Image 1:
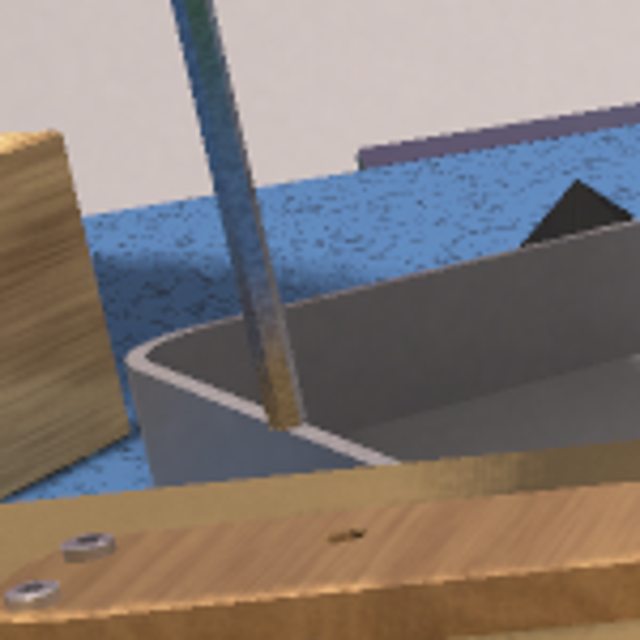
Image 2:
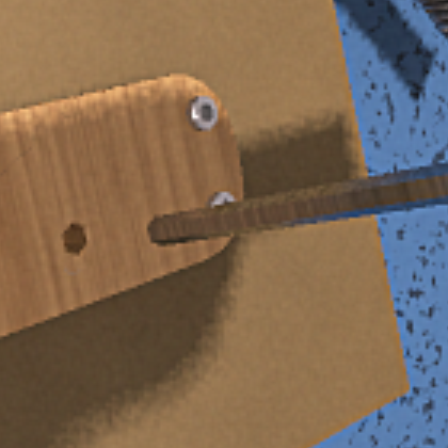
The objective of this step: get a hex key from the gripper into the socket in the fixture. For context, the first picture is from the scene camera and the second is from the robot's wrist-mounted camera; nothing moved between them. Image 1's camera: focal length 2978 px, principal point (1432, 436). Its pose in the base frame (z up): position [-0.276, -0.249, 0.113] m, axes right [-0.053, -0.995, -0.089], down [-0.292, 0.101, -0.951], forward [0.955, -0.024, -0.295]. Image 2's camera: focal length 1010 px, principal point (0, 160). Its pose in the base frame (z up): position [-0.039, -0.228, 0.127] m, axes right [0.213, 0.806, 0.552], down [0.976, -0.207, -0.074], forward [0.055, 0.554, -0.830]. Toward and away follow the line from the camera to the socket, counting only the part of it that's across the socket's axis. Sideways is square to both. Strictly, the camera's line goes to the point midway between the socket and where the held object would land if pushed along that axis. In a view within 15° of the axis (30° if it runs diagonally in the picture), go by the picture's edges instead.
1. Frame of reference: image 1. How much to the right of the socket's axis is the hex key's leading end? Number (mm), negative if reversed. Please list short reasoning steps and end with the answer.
Leading end at (288, 424), socket at (343, 535)
Gap along the axis ≈ 10.6 mm
Pushed straight in, it lands at (312, 538)
Its miss has a component of 31.3 px to the left
Scale that way ≈ 12.03 px/mm
Offset = 31.3 / 12.03 = 2.6 mm
Answer: -2.6

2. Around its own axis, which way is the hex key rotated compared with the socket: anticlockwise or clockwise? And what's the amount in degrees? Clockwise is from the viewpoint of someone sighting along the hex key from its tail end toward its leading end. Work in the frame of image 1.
Can't tell exactly from this view: somewhere between 21 deg clockwise and 8 deg anticlockwise. A closer look or another angle would help.

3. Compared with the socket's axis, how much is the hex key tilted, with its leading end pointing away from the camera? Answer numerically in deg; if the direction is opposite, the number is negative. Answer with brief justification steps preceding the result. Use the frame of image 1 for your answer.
If it were straight, the hex key would be seen about 76° from end-on
It's seen about 70° from end-on
Its tail end leans 76 - 70 = 6° nearer to the camera, so its leading end points further from the camera
Answer: +6
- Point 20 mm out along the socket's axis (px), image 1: (298, 318)
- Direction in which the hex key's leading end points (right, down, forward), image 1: [0.06, 0.92, 0.39]
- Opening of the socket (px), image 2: (76, 238)
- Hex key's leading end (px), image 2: (157, 231)
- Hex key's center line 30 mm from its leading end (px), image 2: (389, 192)
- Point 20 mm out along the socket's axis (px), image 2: (201, 237)
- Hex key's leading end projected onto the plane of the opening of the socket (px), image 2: (94, 232)
